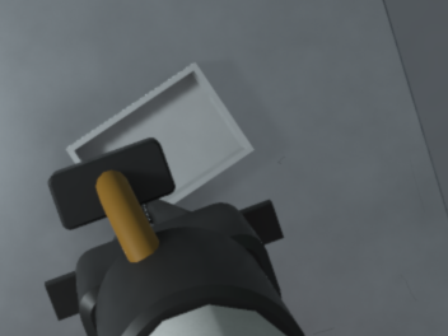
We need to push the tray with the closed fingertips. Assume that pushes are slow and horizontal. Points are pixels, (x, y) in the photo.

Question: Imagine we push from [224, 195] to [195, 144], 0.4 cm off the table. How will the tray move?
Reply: It slides, and turns counterclockwise by about 15° (seen from above).
